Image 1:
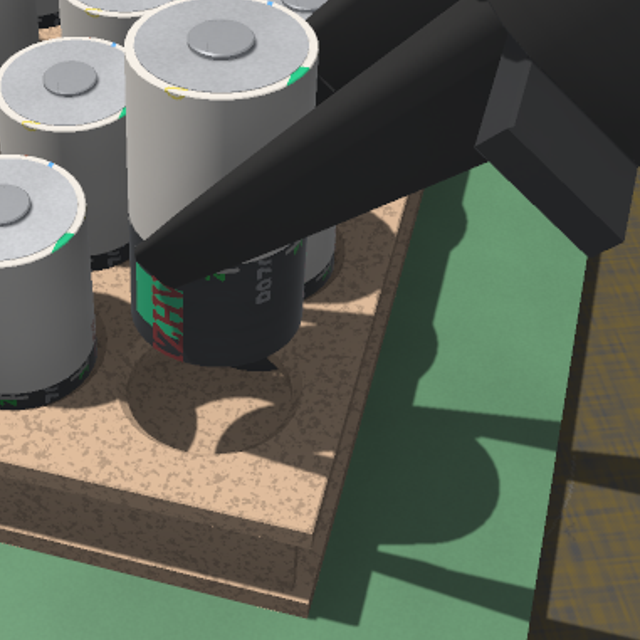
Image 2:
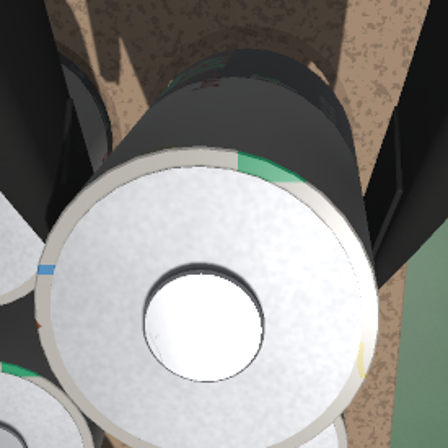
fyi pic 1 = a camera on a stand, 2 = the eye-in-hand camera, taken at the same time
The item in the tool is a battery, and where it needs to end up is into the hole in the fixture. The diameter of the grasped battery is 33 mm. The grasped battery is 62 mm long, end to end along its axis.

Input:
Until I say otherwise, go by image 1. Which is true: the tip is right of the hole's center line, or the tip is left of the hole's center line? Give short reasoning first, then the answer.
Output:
Tip at (216, 309), hole at (208, 383)
Gap along the axis ≈ 22.0 mm
Pushed straight in, it lands at (216, 385)
Its miss has a component of 7.7 px right
Scale that way ≈ 4.96 px/mm
Offset = 7.7 / 4.96 = 1.6 mm
Final answer: Right

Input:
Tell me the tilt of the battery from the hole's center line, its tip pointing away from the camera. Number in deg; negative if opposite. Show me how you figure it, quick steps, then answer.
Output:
If it were straight, the battery would be seen about 44° from end-on
It's seen about 48° from end-on
Its tail end leans 48 - 44 = 4° away from the camera, so its tip points towards the camera
Final answer: -4

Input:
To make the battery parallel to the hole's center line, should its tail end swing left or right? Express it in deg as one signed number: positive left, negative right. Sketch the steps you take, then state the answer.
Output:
Tip at (216, 309)
50 mm back along its center line: (220, 96)
If it were straight, that would be at (215, 106)
The difference has a component of 4.4 px right
At about 5.79 px/mm, that's 4.4 / 5.79 = 0.8 mm
Its tail end leans asin(0.8 / 50) = 1° that way, so its tip points left
Final answer: 1
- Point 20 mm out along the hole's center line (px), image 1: (208, 314)
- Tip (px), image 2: (248, 160)
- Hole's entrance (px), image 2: (248, 139)
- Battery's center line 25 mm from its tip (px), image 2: (235, 209)
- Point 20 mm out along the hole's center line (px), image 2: (247, 168)
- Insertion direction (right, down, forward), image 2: [0.02, -0.48, 0.88]
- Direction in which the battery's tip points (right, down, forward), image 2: [0.09, -0.48, 0.87]
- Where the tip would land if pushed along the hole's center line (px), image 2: (248, 129)
